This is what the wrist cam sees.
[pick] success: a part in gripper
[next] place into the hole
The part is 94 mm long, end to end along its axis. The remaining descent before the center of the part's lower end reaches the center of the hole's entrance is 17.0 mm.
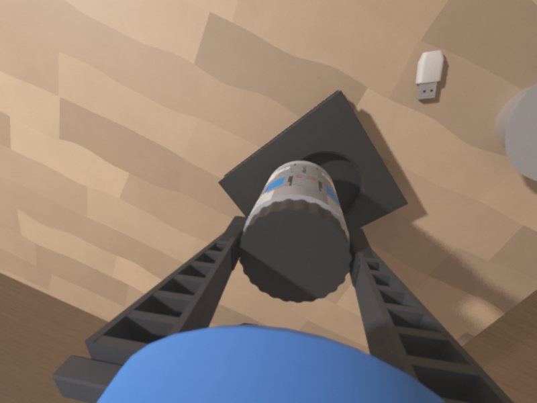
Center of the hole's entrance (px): (324, 189)
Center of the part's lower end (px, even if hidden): (299, 193)
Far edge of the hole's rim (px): (325, 221)
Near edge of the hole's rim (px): (322, 153)
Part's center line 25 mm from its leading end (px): (298, 204)
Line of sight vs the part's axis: 20°
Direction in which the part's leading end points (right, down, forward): [0.16, -0.38, 0.91]
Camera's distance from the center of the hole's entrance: 21.7 cm
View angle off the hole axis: 20°

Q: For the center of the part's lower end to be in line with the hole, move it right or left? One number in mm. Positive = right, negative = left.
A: 21.4

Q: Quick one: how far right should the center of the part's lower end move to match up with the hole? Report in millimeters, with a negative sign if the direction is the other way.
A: 21.4

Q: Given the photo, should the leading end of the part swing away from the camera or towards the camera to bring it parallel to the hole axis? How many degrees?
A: 0°

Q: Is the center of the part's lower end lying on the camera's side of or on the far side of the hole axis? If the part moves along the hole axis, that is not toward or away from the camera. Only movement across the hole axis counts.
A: Camera's side
